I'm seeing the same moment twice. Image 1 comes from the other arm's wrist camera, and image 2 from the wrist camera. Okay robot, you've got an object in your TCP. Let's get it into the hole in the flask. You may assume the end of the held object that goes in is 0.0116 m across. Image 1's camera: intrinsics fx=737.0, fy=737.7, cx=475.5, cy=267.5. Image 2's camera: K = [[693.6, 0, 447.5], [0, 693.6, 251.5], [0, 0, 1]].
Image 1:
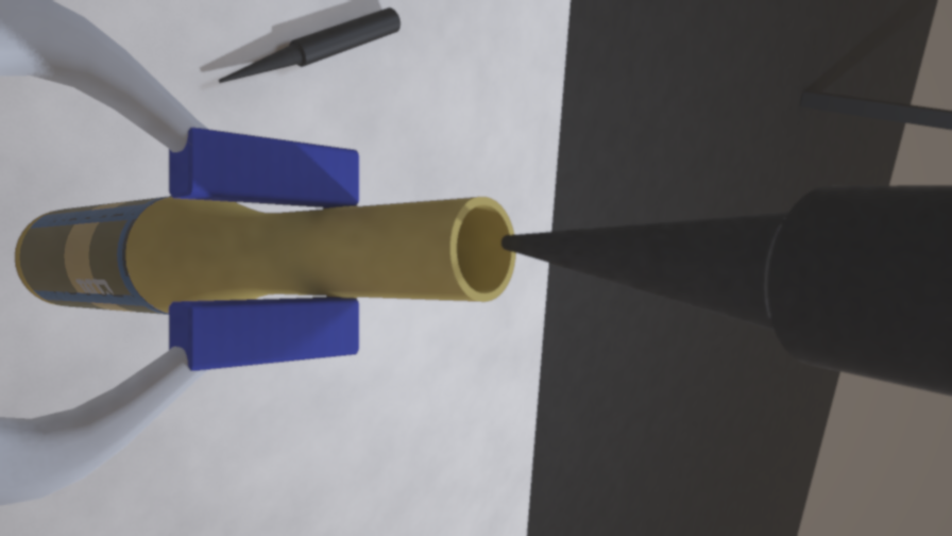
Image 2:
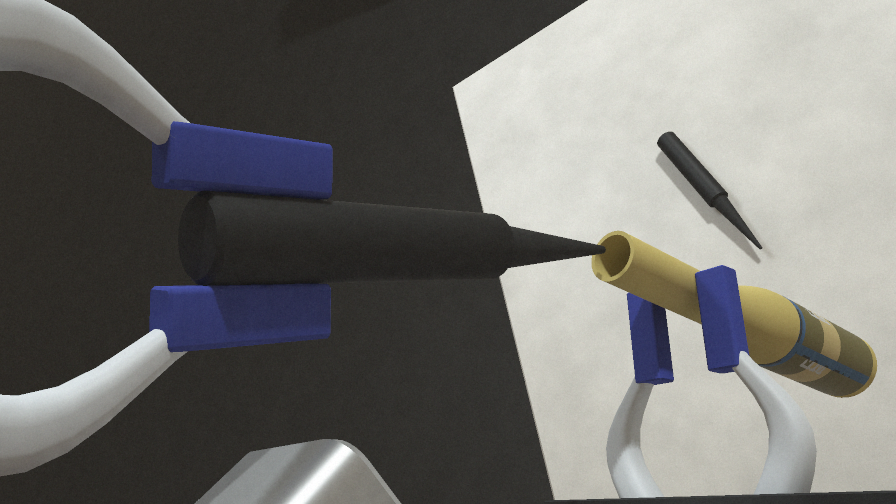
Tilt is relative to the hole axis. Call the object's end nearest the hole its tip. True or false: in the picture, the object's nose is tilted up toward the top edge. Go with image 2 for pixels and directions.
True

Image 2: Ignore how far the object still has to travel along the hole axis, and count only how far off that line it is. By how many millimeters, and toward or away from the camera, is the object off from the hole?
1.5 mm away from the camera.

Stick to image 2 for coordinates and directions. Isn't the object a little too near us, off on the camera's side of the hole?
No

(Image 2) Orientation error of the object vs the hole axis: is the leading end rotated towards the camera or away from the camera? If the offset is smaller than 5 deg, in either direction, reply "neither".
Away
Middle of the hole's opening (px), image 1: (485, 249)
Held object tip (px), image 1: (507, 242)
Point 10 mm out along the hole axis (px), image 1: (541, 248)
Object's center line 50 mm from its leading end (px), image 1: (820, 275)
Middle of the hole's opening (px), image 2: (612, 255)
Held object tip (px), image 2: (602, 249)
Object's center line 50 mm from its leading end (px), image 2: (490, 246)
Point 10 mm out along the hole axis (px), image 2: (589, 245)
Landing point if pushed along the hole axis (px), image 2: (609, 253)
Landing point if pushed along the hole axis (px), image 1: (490, 242)

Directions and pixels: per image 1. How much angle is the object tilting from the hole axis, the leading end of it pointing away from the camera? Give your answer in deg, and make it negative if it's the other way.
+20

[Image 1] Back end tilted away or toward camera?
toward
